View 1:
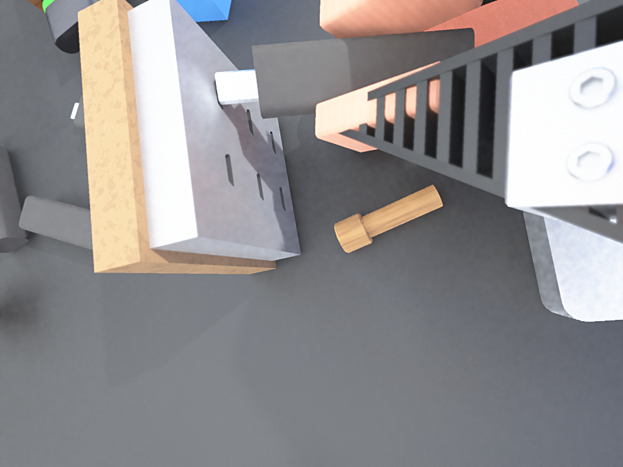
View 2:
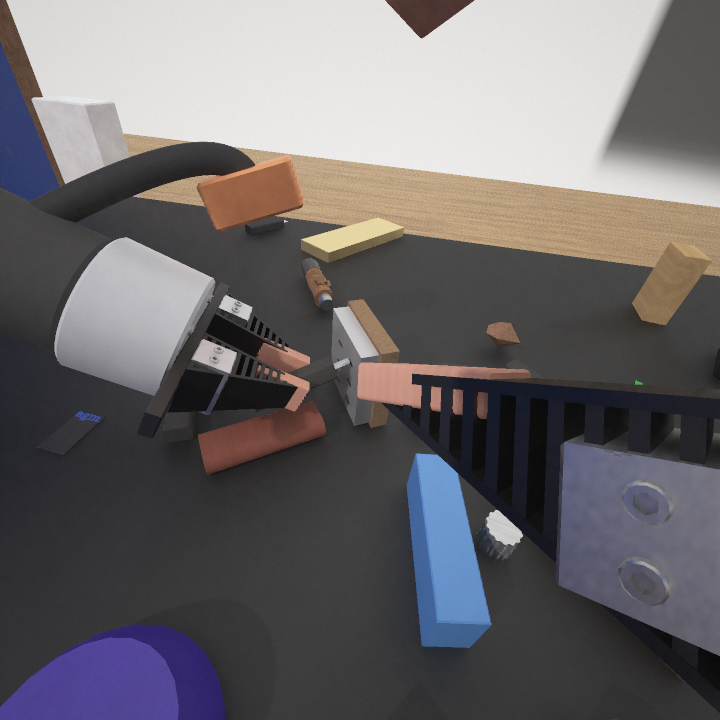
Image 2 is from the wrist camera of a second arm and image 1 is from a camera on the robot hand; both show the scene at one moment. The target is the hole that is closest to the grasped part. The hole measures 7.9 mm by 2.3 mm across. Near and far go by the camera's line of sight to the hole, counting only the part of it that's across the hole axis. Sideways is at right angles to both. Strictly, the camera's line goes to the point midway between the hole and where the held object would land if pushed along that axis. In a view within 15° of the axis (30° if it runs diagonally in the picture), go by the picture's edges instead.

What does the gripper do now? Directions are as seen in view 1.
Swing the grasped part's rear end 14 deg toward the top of the picture and 14 deg toward the viewer, pivoting on its tip. Twist it 23 deg clockwise, as seen from its rear end. Move the grasped part 1.1 mm toward the bottom of the picture and 1.6 mm away from the viewer. Then push it straight in.

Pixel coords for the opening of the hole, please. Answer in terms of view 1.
[218, 93]

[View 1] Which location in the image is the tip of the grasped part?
[217, 88]

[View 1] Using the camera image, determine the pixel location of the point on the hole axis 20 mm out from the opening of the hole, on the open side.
[297, 63]

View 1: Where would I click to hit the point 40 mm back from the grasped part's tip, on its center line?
[387, 73]

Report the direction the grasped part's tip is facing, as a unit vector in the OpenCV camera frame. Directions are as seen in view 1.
[-0.99, 0.12, -0.06]

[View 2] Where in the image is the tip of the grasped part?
[349, 360]

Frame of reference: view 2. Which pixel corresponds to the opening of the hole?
[350, 362]

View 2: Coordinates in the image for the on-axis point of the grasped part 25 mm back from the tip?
[308, 377]

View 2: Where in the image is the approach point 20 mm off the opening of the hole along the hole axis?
[316, 368]

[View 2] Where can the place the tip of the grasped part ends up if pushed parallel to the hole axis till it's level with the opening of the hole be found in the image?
[350, 359]

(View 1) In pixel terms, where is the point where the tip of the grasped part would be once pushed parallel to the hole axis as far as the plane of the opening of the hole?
[214, 89]
